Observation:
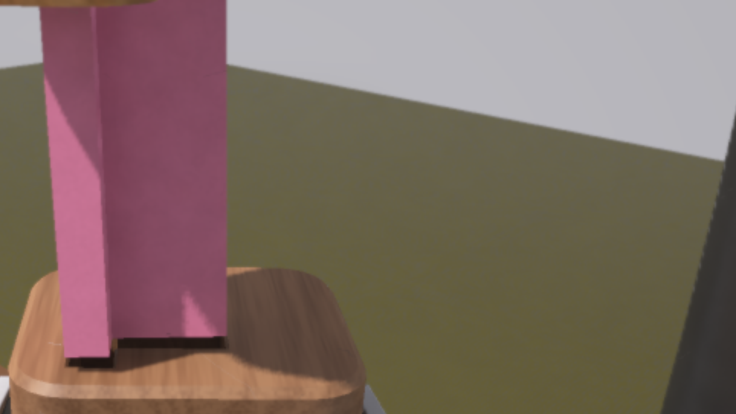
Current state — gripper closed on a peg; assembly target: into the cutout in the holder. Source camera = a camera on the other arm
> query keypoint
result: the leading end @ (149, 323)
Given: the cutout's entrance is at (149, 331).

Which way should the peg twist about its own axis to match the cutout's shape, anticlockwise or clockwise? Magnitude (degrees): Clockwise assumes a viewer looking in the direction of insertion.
1° anticlockwise
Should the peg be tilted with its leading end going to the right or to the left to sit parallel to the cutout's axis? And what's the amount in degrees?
2° left
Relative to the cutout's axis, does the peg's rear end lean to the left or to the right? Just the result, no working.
Left
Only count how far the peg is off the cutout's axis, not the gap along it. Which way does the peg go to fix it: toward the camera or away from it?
Away from the camera, 2 mm.
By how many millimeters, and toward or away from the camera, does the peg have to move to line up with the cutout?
2 mm away from the camera.
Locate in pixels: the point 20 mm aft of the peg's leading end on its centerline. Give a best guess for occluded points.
(143, 169)
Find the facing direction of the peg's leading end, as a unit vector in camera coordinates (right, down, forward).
[0.02, 0.92, 0.39]
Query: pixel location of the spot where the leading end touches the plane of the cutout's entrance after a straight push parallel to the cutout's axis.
(148, 339)
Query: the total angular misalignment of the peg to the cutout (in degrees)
3
